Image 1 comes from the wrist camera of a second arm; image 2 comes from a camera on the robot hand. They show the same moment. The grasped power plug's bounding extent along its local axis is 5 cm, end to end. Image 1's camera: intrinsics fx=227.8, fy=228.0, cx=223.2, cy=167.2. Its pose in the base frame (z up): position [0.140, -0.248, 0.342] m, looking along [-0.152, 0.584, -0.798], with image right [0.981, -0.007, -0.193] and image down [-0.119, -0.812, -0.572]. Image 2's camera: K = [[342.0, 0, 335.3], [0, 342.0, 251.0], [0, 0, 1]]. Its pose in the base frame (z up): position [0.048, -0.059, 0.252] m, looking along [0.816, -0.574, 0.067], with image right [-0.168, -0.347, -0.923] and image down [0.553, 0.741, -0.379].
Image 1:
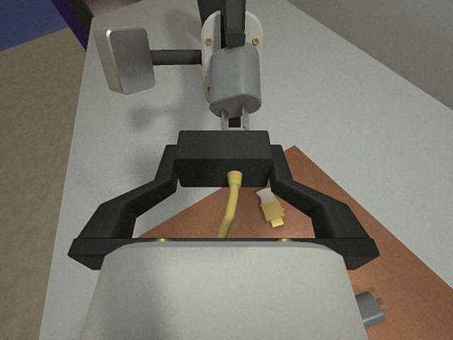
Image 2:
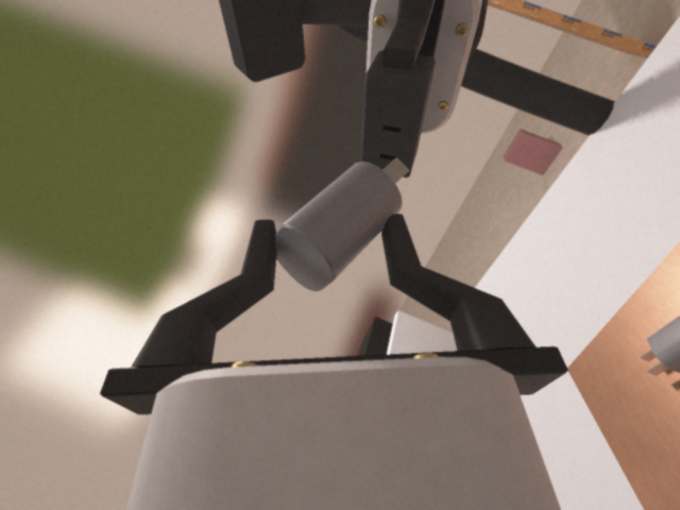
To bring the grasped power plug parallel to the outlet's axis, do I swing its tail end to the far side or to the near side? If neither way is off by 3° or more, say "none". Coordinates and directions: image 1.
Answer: far side
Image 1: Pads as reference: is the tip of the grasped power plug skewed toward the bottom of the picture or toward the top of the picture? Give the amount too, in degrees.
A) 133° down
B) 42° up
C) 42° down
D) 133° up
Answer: C
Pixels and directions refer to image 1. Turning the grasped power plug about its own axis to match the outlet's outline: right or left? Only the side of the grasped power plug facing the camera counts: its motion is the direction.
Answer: right
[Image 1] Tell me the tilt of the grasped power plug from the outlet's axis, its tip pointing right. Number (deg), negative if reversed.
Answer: -2
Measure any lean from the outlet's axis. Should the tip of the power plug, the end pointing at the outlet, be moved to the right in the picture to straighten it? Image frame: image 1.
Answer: Yes
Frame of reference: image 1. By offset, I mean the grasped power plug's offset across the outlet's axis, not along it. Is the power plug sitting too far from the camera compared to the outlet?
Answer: Yes
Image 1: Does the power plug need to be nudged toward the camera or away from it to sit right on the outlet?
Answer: Toward it
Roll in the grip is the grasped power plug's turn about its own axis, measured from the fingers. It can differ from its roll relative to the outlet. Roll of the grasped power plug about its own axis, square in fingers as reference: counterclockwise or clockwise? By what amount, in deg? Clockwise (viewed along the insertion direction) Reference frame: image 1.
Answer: 26° clockwise
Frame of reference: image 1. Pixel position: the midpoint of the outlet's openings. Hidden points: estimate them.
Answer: (233,146)
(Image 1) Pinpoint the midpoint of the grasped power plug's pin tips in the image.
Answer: (235,132)
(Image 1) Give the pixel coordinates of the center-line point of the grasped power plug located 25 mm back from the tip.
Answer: (234,93)
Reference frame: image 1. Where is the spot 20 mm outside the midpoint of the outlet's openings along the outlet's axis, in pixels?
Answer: (232,119)
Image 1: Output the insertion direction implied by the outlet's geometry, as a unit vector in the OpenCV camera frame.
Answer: [0.00, 0.79, -0.61]
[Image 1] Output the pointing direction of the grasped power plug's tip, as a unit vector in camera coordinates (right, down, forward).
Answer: [0.00, 0.96, -0.29]
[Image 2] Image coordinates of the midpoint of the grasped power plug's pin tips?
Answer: (393,174)
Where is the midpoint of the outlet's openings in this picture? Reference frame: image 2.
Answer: (389,143)
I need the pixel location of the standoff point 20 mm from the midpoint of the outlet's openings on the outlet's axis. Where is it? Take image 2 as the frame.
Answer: (377,176)
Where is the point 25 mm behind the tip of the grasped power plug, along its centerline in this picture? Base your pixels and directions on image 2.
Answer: (351,213)
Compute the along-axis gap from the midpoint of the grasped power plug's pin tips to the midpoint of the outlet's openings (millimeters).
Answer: 15.2
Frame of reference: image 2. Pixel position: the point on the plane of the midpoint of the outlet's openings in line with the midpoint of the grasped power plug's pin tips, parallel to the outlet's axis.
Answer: (402,149)
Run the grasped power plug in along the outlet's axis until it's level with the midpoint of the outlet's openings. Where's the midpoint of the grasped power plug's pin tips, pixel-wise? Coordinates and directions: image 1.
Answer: (236,152)
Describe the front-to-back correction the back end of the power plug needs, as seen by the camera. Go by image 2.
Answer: Leaning toward the camera
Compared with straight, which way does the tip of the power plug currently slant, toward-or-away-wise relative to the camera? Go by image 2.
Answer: Toward the camera
